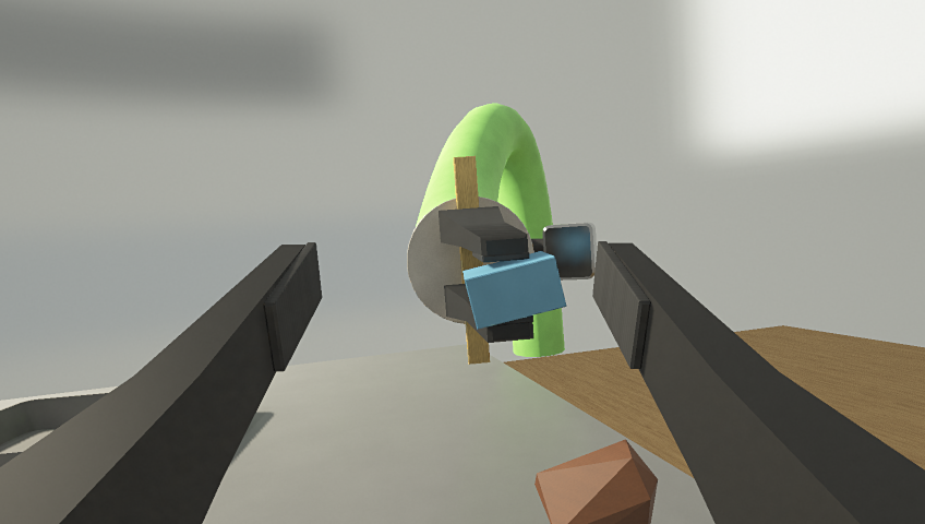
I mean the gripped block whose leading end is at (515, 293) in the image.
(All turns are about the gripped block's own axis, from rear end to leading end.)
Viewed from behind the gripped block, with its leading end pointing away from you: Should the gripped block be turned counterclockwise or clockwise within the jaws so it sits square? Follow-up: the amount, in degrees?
10° counterclockwise

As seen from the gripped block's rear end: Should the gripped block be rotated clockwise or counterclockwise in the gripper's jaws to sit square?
counterclockwise
